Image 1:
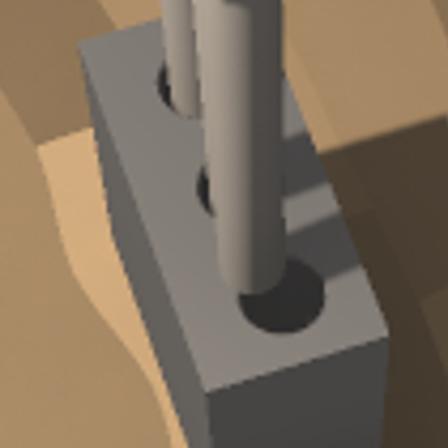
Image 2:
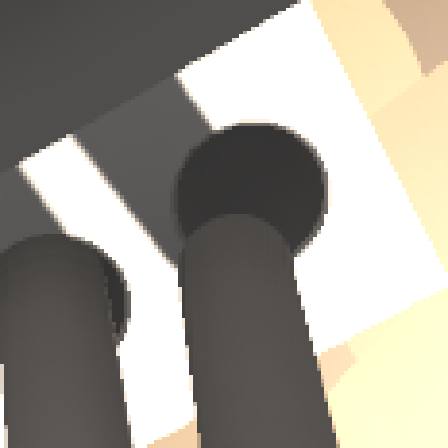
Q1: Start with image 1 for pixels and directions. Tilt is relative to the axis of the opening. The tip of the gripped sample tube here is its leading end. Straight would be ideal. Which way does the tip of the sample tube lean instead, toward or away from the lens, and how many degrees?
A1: Toward the lens, 2°
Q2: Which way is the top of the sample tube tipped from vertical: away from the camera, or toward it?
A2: away
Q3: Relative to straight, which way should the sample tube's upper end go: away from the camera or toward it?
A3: Its upper end should go toward the camera.
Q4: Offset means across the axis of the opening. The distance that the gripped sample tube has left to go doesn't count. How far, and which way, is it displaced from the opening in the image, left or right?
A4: 5 mm left
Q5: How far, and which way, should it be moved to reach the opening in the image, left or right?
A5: 5 mm right
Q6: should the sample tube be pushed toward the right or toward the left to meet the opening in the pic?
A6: toward the right
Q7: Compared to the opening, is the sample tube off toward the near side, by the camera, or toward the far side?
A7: Toward the far side, 3 mm.
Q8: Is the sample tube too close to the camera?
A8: No.
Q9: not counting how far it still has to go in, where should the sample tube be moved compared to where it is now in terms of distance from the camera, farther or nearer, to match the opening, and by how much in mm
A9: nearer, 3 mm
